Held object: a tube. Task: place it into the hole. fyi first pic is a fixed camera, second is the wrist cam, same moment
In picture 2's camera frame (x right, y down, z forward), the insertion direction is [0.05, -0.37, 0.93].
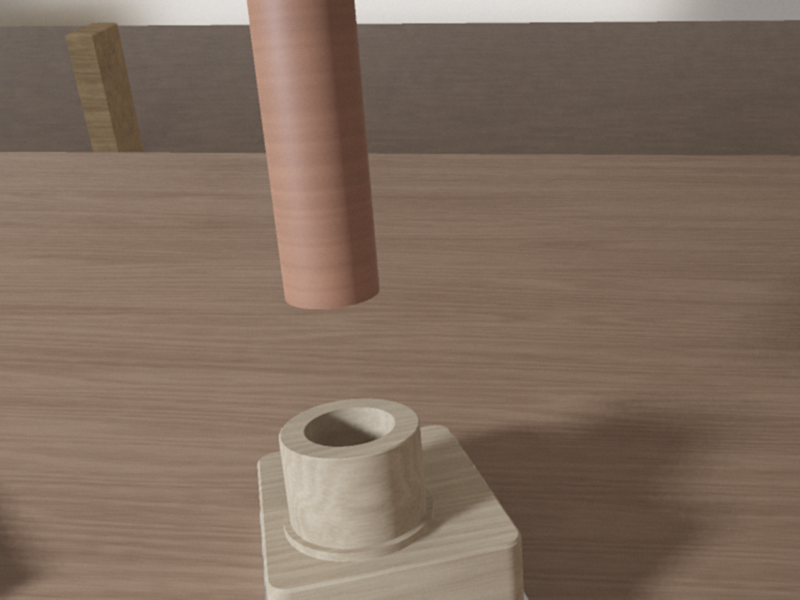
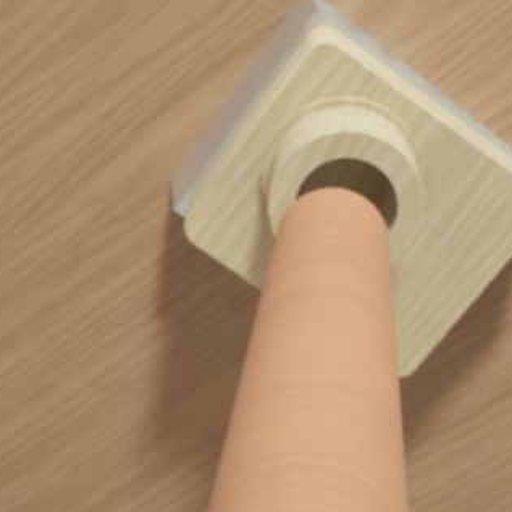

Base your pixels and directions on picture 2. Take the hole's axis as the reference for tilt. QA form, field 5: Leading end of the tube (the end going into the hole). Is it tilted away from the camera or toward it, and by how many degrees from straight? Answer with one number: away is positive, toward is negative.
3°

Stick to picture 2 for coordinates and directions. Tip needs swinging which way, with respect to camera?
Toward the camera.
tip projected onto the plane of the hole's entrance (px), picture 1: (348, 436)
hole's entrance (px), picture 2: (346, 207)
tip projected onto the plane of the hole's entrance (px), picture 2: (327, 189)
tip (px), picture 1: (332, 293)
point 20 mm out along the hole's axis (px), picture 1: (342, 358)
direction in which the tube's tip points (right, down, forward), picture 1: [0.07, 0.94, 0.32]
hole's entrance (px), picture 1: (349, 425)

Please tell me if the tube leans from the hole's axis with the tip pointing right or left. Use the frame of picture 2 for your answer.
right

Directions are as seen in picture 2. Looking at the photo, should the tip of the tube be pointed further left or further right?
It should be pointed further left.

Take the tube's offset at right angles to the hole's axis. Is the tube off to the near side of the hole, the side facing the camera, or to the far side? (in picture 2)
near

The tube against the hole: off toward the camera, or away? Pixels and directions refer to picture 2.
toward the camera
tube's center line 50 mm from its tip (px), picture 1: (310, 90)
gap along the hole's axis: 40.0 mm
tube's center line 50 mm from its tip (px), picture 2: (324, 326)
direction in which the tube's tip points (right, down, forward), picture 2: [0.10, -0.33, 0.94]

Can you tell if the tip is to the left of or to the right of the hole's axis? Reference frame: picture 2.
left

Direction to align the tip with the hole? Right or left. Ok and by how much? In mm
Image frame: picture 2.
right, 4.0 mm
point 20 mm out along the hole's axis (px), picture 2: (349, 233)
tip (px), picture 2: (331, 242)

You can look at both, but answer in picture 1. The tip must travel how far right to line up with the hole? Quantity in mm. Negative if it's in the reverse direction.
0.6
